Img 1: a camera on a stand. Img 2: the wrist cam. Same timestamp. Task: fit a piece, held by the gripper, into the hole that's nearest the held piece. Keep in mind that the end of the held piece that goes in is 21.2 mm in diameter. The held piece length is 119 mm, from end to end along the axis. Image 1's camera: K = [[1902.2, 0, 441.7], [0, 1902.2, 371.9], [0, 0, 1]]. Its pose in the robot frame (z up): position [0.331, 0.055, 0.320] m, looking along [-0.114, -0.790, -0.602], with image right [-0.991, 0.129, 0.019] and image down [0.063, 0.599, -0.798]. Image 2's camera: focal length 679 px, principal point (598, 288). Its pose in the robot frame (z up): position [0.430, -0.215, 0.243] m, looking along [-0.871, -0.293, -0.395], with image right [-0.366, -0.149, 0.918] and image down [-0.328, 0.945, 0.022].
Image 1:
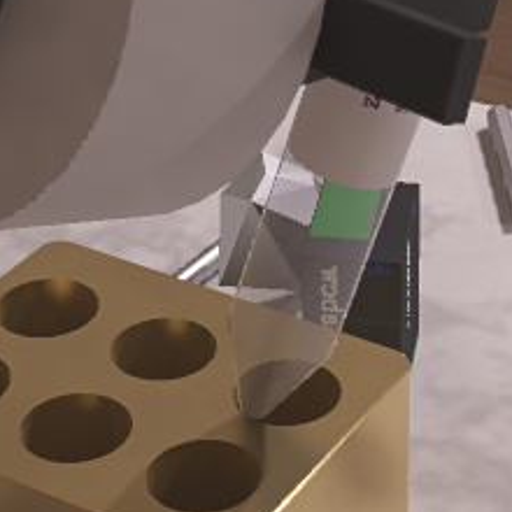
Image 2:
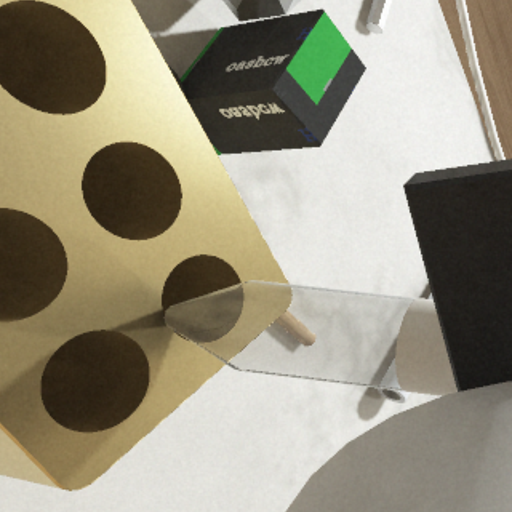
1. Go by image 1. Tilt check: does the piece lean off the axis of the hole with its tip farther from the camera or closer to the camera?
closer
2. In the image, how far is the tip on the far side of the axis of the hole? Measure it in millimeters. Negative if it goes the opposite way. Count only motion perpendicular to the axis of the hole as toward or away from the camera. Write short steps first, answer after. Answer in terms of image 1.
Image 1: tip at (252, 410), hole at (287, 392)
Image 2: tip at (172, 316), hole at (205, 298)
Let g be the gap along the axis, d the offset away from image 1's camera, and s the offset to the right in image 1
s ≈ -6.9 mm
In image 1 it looks -3.5 mm out along the axis: 0.79 g + 0.61 d + 0.01 s = -3.5
In image 2 it looks 4.4 mm across the axis (down is positive): -0.95 d + 0.31 s = 4.4
Solving: g = 1.0 mm, d = -6.9 mm
Answer: -6.9
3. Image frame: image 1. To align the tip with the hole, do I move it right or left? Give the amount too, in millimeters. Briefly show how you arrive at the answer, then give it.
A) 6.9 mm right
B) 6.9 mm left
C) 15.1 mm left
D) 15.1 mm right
Tip at (252, 410), hole at (287, 392)
Gap along the axis ≈ 1.0 mm
Pushed straight in, it lands at (253, 414)
Its miss has a component of 34.8 px left
Scale that way ≈ 5.05 px/mm
Offset = 34.8 / 5.05 = 6.9 mm
Answer: A
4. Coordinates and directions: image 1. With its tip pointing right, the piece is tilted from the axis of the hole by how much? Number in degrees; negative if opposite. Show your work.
Tip at (252, 410)
50 mm back along its center line: (328, 198)
If it were straight, that would be at (241, 194)
The difference has a component of 86.9 px right
At about 5.51 px/mm, that's 86.9 / 5.51 = 15.8 mm
Its back end leans asin(15.8 / 50) = 18° that way, so its tip points left
Answer: -18
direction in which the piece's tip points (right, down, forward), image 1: [-0.33, 0.79, 0.52]
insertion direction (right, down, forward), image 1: [-0.02, 0.80, 0.60]
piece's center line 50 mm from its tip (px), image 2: (376, 340)
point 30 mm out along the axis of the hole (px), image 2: (295, 302)
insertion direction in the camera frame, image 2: [-0.92, -0.02, 0.39]
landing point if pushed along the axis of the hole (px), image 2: (169, 316)
